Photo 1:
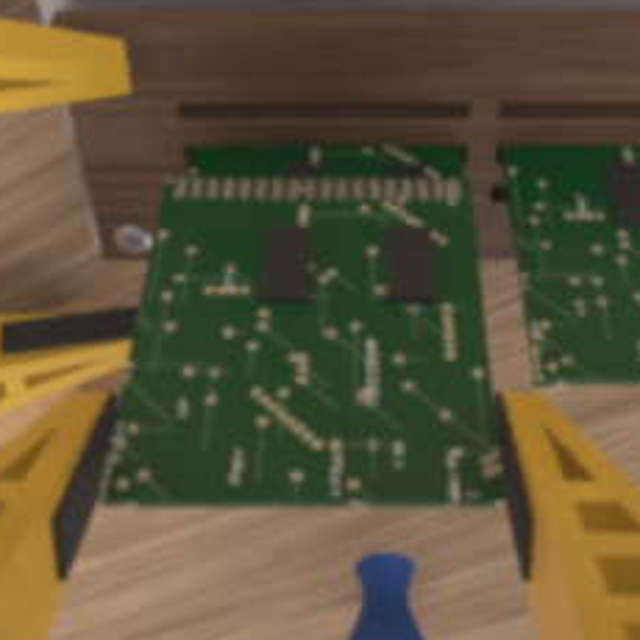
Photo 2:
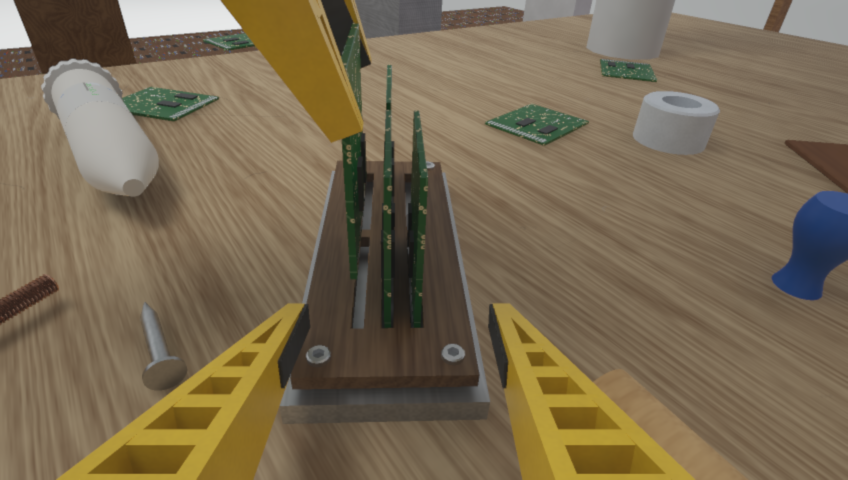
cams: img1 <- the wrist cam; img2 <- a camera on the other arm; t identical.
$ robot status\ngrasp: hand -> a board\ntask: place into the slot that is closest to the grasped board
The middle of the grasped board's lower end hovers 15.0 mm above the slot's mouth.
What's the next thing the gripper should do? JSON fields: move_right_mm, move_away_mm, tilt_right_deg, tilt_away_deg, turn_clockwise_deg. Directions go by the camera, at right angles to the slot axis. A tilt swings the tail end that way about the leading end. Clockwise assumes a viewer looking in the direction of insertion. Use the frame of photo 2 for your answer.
{"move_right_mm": 0.3, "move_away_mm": 0.4, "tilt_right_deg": 0, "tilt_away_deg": 0, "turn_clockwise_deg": 0}
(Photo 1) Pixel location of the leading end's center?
(318, 182)
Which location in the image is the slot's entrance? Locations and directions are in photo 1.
(324, 112)
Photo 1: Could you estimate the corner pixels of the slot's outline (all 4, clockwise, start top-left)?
(177, 103), (470, 103), (469, 121), (180, 121)
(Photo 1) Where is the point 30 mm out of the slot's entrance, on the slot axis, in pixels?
(318, 268)
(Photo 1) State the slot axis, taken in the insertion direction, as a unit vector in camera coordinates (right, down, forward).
[0.00, -0.69, 0.72]
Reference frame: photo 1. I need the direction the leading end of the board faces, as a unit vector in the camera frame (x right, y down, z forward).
[0.00, -0.69, 0.72]
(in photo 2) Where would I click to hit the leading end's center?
(358, 233)
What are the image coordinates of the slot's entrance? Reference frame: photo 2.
(361, 276)
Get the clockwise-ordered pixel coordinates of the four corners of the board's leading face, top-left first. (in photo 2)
(359, 196), (365, 196), (357, 279), (350, 279)
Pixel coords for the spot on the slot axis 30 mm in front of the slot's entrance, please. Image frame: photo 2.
(357, 180)
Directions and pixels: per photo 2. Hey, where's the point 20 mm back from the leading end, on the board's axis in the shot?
(355, 162)
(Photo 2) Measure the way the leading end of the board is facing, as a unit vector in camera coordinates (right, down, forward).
[-0.04, 0.82, 0.57]
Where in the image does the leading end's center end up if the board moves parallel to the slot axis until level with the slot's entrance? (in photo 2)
(360, 277)
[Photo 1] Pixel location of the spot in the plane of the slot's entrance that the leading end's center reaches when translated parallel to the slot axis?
(321, 111)
